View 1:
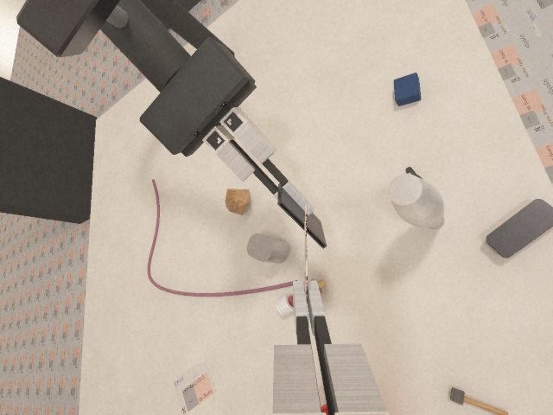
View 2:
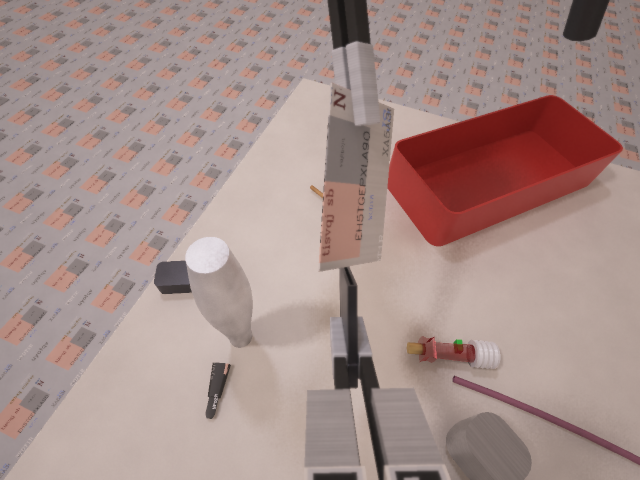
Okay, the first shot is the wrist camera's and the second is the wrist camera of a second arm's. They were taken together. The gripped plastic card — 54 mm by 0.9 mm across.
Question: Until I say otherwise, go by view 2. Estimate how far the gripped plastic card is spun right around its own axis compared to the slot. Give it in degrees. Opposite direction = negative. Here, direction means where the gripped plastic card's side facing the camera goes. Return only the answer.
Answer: -42
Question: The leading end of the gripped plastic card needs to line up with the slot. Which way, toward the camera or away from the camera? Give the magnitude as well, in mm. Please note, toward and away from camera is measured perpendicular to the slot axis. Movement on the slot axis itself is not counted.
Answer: toward, 6.8 mm
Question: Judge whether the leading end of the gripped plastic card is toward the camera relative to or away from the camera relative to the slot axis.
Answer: away
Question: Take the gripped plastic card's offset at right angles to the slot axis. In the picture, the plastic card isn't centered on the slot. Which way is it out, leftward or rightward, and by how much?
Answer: Rightward, 3.0 mm
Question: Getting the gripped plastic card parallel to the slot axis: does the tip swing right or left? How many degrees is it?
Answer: right, 5°
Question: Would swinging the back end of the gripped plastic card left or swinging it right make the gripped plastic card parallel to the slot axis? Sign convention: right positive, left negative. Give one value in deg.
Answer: -5
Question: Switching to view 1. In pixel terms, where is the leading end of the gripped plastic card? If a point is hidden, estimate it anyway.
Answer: (305, 234)
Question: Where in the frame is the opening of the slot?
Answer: (303, 225)
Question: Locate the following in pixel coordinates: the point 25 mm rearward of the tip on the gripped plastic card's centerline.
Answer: (305, 251)
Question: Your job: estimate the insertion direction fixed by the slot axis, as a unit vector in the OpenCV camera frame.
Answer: [0.02, -0.41, 0.91]
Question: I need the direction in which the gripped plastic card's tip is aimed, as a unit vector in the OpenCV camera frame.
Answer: [0.08, -0.46, 0.89]
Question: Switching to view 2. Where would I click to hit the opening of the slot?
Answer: (347, 271)
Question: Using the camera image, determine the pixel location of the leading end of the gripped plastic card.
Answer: (352, 265)
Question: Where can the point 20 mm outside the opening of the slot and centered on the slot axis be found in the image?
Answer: (346, 232)
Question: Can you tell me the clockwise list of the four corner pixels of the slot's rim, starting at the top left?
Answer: (341, 261), (344, 261), (354, 284), (350, 284)
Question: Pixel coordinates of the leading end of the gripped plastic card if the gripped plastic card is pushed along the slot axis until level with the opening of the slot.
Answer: (352, 268)
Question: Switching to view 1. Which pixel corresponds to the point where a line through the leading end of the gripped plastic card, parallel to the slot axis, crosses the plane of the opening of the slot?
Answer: (304, 233)
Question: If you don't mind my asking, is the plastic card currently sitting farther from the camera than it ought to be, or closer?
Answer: farther
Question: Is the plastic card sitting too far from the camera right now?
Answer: Yes
